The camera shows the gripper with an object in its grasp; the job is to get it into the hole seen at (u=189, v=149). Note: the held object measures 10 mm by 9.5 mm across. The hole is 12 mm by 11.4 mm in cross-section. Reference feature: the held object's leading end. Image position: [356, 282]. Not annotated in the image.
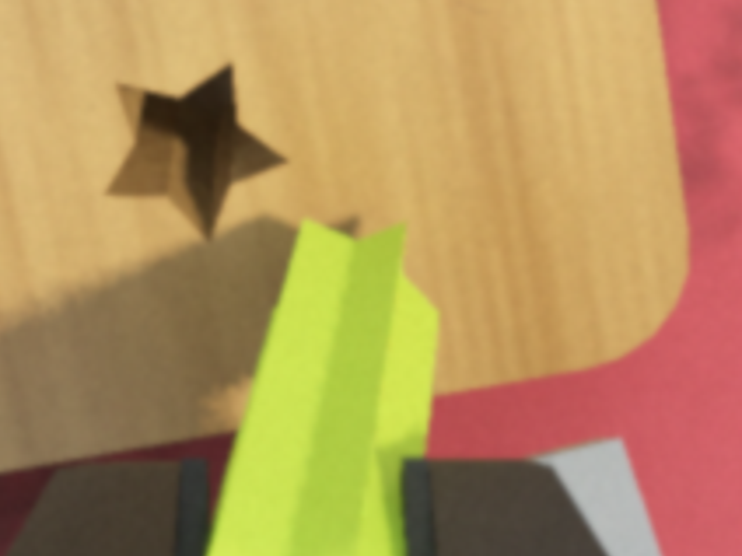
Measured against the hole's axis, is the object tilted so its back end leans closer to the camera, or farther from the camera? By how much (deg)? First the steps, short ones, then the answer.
Tip at [356, 282]
30 mm back along its center line: [314, 491]
If it were straight, that would be at [379, 485]
The difference has a component of 6.8 px farther from the camera
At about 18.6 px/mm, that's 6.8 / 18.6 = 0.4 mm
Its back end leans asin(0.4 / 30) = 1° that way, so its tip points closer to the camera
=> Farther, 1°
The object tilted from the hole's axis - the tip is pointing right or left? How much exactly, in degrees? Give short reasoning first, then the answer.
Tip at [356, 282]
30 mm back along its center line: [314, 491]
If it were straight, that would be at [379, 485]
The difference has a component of 64.4 px left
At about 20.36 px/mm, that's 64.4 / 20.36 = 3.2 mm
Its back end leans asin(3.2 / 30) = 6° that way, so its tip points right
=> Right, 6°
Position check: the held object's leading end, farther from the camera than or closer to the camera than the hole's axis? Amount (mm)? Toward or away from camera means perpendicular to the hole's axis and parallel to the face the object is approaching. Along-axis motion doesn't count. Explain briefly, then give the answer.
Tip at [356, 282], hole at [189, 149]
Gap along the axis ≈ 4.3 mm
Pushed straight in, it lands at [354, 259]
Its miss has a component of 112.1 px farther from the camera
Scale that way ≈ 15.32 px/mm
Offset = 112.1 / 15.32 = 7.3 mm
=> Farther, 7.3 mm
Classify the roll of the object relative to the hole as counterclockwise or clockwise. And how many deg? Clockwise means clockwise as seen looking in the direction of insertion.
Clockwise, 10°
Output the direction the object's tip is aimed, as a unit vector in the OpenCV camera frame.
[0.11, -0.34, 0.93]
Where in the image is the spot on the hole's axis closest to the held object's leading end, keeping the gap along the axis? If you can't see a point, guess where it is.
[187, 169]
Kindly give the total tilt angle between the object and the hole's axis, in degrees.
6°
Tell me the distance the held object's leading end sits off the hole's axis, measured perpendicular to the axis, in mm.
12.5 mm
